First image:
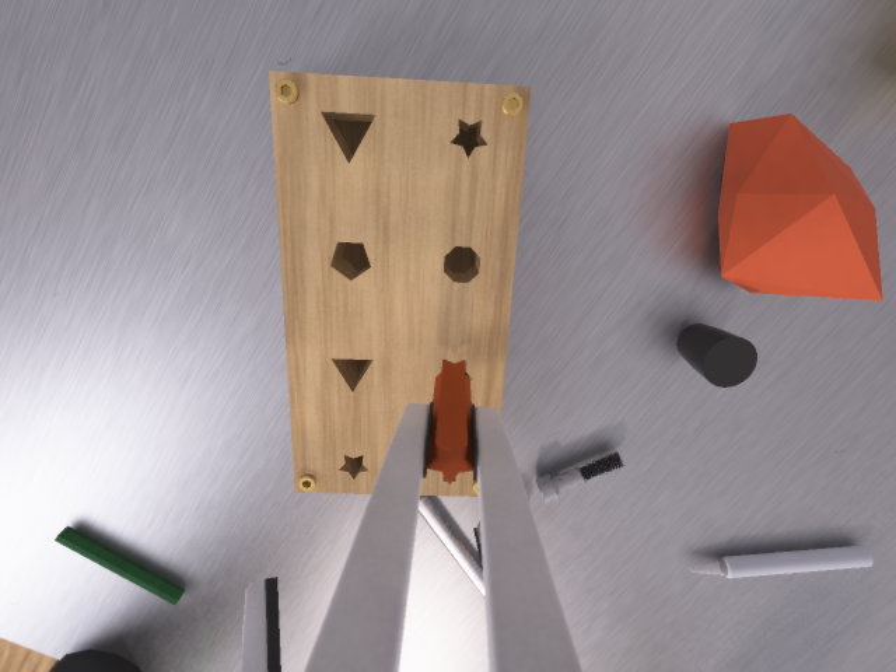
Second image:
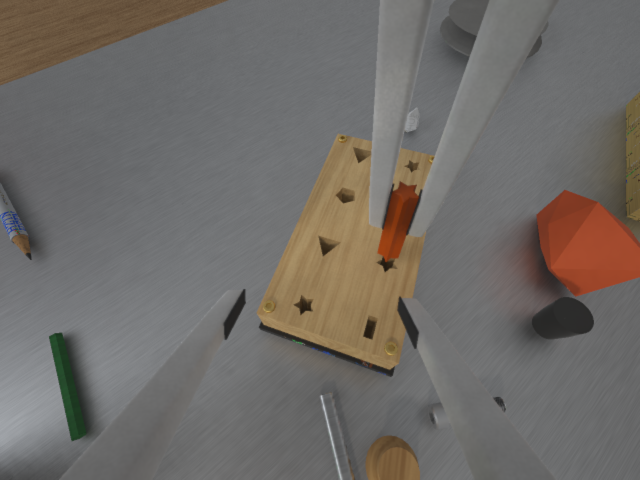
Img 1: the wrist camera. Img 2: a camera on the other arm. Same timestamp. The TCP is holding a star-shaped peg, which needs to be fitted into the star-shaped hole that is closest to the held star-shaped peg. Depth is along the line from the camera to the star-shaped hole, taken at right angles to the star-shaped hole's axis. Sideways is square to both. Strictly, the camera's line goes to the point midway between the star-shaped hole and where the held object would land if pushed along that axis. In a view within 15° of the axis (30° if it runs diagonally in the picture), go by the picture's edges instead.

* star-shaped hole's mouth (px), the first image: (455, 374)
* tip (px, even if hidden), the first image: (453, 372)
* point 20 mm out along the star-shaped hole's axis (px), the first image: (458, 398)
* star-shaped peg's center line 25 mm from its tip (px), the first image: (452, 403)
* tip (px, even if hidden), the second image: (388, 253)
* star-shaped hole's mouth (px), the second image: (387, 262)
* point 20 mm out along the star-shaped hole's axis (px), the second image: (394, 246)
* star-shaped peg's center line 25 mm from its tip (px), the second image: (394, 230)
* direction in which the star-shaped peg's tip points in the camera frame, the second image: [0.05, 0.51, 0.86]
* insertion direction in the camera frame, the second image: [0.01, 0.49, 0.87]
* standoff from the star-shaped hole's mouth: 0.0056 m
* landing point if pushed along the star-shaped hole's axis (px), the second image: (386, 257)
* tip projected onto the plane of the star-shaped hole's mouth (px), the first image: (452, 366)
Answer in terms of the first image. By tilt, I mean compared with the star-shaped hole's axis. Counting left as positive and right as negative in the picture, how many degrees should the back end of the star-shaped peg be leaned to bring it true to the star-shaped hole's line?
-2.6°
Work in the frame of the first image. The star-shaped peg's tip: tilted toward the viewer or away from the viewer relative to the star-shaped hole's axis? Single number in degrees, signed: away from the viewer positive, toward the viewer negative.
1.0
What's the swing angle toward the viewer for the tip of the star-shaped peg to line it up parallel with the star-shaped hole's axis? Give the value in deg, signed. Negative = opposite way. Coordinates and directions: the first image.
1.0
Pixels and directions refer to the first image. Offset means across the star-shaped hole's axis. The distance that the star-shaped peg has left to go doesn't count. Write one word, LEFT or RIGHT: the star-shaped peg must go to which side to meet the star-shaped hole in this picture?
RIGHT
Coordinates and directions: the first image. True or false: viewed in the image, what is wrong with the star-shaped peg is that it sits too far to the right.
False
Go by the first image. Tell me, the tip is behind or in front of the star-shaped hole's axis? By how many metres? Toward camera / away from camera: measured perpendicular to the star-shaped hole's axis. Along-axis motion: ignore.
0.0032 m in front
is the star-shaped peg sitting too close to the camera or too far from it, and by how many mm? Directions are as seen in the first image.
too close to the camera, 3.2 mm
